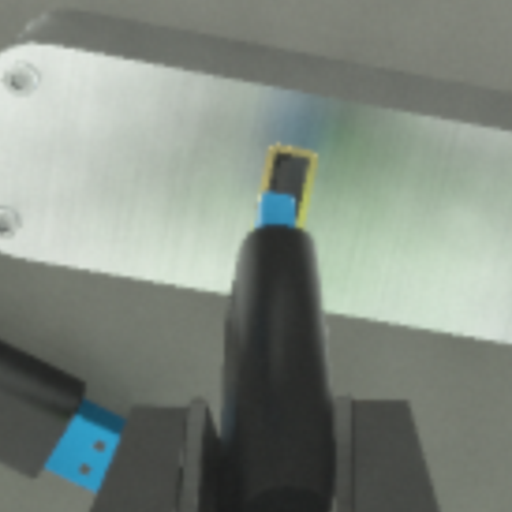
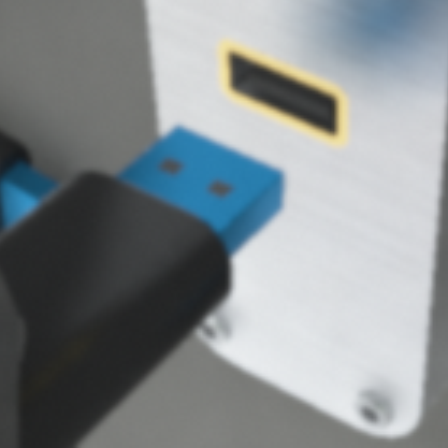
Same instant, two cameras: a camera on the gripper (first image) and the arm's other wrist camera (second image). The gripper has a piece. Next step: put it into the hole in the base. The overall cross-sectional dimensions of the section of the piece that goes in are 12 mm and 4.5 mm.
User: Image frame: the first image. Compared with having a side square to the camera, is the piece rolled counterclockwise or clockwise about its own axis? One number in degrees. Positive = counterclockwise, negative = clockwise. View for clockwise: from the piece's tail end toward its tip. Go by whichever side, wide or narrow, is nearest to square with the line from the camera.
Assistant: -12
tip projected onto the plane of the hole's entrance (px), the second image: [290, 107]
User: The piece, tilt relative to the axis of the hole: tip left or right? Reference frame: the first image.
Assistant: left
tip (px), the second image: [231, 165]
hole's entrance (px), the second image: [282, 93]
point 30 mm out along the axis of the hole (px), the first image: [268, 316]
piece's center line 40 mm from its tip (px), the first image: [275, 454]
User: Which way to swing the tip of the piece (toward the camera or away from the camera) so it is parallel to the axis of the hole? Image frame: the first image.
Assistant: away
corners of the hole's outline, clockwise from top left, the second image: [227, 47], [338, 96], [338, 138], [229, 90]
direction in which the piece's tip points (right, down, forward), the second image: [0.54, -0.61, 0.57]
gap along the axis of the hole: 9.7 mm
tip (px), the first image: [269, 232]
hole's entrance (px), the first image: [285, 194]
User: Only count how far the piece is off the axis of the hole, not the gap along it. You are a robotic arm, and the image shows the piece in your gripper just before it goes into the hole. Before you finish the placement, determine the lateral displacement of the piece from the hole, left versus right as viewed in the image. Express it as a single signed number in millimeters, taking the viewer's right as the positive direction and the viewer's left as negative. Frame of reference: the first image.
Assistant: -1.3 mm
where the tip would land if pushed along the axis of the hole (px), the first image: [274, 198]
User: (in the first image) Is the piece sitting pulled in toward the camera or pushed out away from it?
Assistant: Pushed out away from the camera, 0.8 mm.
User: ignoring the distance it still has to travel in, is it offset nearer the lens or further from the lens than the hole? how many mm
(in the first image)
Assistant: further from the lens, 0.8 mm
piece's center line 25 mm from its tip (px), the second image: [59, 318]
